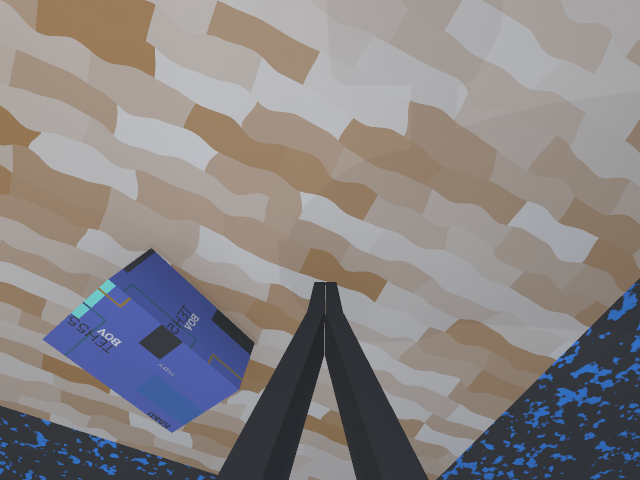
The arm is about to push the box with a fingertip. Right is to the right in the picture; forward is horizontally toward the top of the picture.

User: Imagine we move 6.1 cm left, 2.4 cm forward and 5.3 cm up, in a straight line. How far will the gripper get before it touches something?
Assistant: All the way
